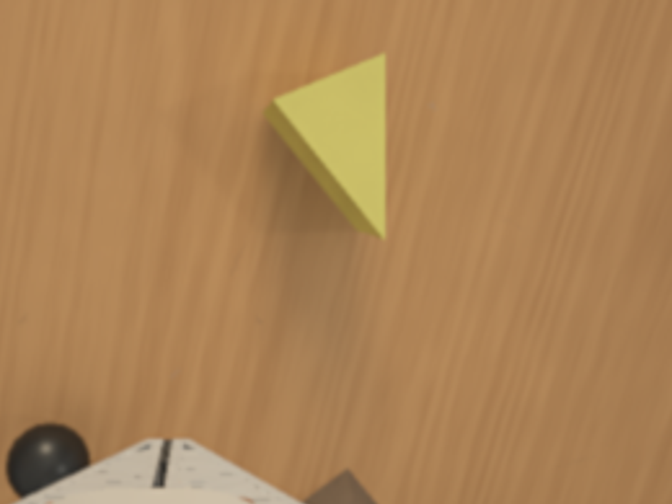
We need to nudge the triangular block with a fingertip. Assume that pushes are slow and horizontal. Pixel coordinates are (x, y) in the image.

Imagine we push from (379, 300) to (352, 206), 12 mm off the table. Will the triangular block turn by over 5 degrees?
No.
